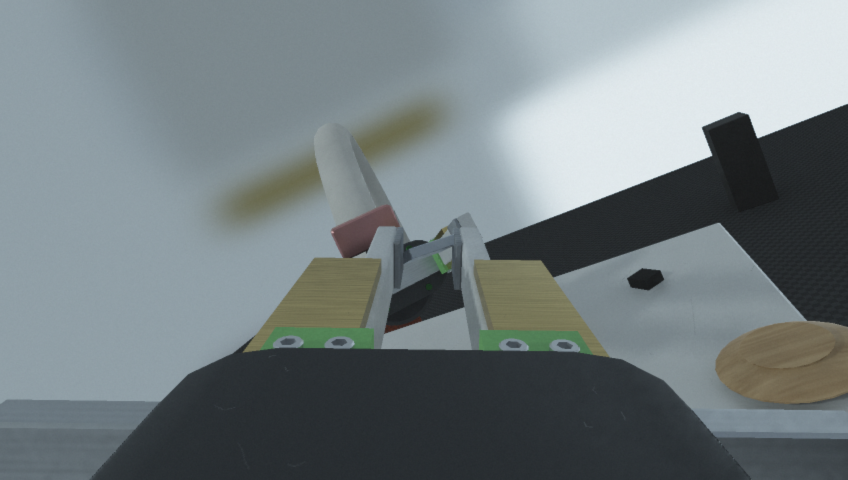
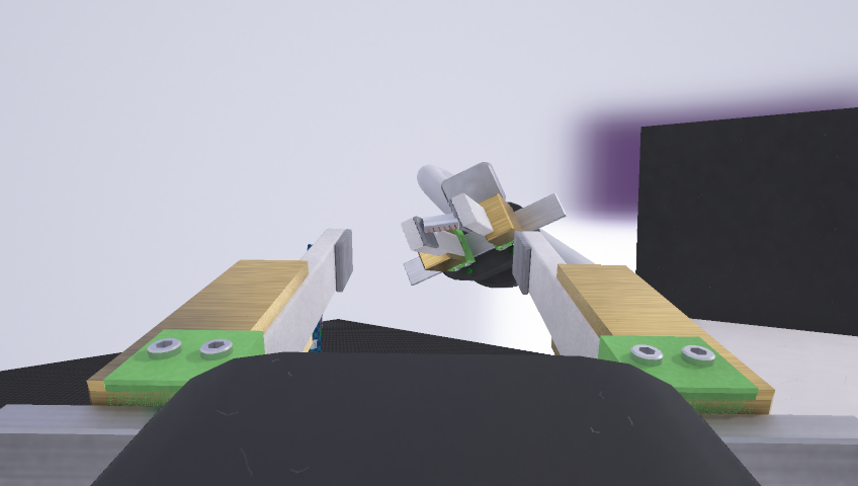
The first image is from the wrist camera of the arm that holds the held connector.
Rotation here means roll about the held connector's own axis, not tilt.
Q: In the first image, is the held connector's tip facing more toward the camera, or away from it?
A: Away
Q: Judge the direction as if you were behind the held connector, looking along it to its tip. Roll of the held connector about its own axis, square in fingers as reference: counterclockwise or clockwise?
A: Counterclockwise
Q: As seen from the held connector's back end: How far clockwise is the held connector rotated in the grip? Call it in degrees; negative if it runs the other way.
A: -20
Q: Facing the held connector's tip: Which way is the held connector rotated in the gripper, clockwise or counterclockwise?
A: Clockwise
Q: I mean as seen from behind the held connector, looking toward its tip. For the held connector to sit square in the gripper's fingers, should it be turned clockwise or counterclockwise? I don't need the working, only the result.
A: Clockwise
